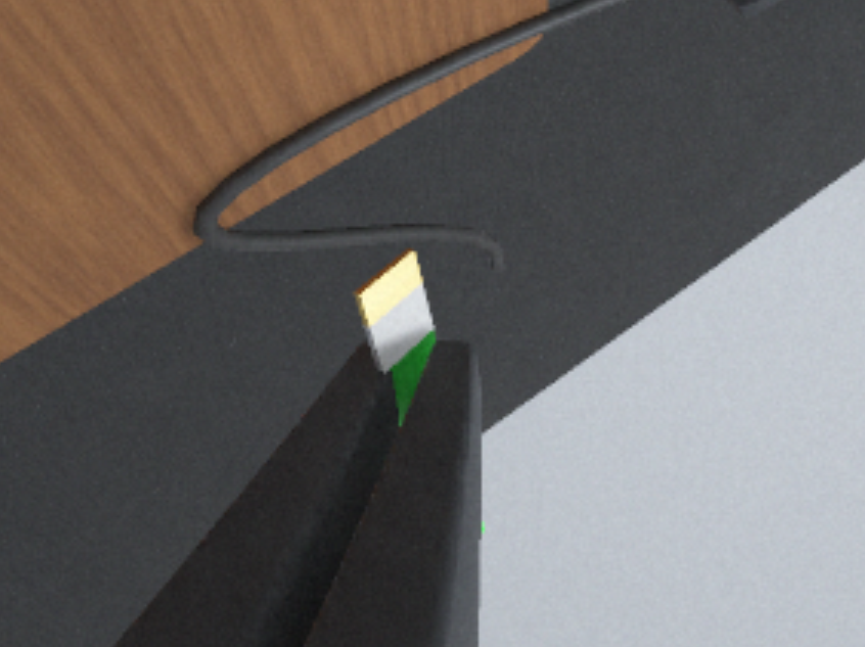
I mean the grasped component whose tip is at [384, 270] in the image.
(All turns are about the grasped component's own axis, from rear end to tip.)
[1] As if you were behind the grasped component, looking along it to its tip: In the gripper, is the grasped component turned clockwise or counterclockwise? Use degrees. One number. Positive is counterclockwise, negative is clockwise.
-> +28
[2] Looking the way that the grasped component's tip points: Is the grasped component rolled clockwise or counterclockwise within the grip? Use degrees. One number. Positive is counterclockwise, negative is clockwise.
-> +28
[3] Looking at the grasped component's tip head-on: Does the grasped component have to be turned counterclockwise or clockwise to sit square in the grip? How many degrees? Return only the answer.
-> Counterclockwise, 28 deg
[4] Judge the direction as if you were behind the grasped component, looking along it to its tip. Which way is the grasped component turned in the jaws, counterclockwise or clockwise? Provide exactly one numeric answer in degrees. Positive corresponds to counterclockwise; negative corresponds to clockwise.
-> +28
